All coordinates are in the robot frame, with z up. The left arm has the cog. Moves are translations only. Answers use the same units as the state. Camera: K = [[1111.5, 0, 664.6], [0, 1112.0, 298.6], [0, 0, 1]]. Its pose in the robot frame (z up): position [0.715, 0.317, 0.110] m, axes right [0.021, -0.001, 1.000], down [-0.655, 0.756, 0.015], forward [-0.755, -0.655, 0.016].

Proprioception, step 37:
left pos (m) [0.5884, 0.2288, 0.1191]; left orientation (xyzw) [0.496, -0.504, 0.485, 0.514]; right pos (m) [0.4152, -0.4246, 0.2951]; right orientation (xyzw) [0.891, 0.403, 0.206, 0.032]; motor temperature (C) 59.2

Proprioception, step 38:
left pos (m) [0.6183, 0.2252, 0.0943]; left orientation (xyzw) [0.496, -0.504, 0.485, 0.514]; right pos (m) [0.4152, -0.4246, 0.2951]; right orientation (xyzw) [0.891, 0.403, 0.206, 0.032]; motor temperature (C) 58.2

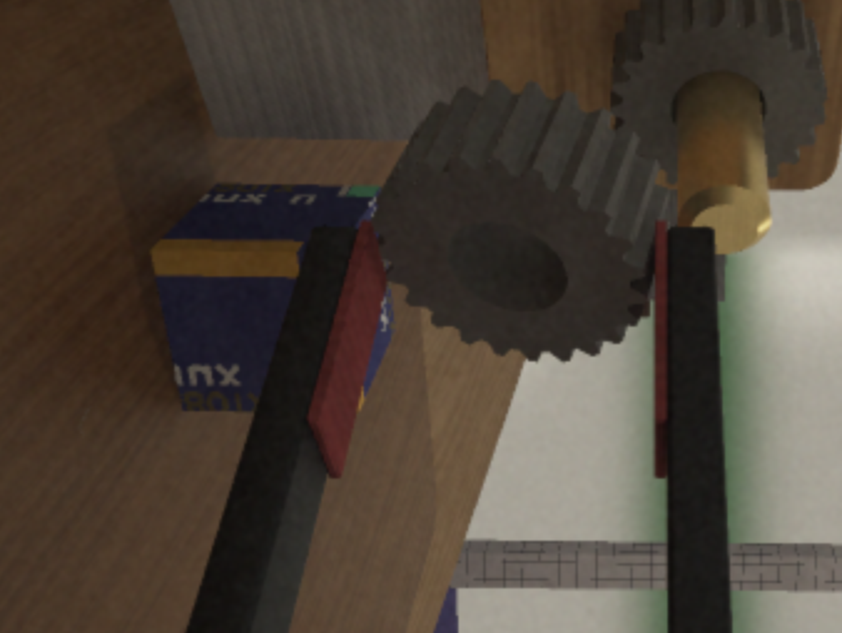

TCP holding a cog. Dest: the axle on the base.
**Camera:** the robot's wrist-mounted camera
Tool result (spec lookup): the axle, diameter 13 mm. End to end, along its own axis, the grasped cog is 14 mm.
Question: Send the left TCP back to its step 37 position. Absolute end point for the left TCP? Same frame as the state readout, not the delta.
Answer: [0.5884, 0.2288, 0.1191]
